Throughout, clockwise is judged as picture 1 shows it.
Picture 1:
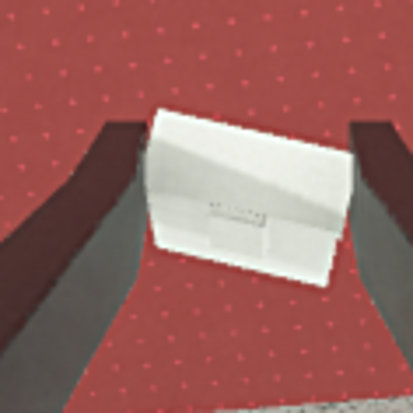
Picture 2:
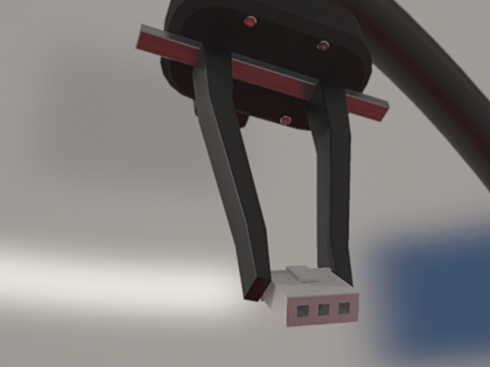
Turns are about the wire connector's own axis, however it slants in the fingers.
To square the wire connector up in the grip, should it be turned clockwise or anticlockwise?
anticlockwise
